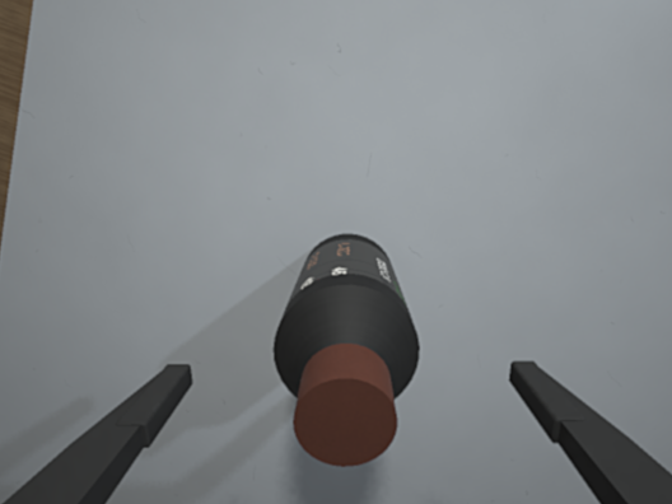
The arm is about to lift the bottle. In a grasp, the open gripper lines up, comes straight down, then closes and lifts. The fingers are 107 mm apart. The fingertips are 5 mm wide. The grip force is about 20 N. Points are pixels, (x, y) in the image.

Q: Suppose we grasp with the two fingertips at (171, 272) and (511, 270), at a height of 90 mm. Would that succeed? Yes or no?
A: No
